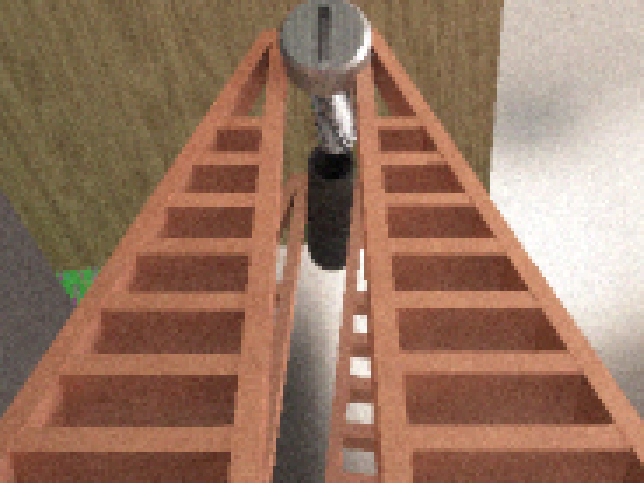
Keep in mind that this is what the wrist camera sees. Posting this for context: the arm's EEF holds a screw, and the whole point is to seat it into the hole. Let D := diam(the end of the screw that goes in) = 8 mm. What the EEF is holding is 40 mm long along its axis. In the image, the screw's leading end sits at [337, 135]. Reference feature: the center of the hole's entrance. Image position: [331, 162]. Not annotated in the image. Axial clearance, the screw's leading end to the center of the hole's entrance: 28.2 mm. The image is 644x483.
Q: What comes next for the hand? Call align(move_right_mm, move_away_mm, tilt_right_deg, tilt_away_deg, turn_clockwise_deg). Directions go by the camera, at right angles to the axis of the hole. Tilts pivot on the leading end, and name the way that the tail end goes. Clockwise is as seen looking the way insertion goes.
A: align(-1.3, 8.1, 3, 3, 0)
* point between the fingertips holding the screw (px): [320, 44]
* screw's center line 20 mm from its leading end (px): [331, 89]
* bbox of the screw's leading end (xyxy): [317, 118, 356, 153]
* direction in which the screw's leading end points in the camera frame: [0.06, 0.53, 0.85]
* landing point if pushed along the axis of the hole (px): [337, 195]
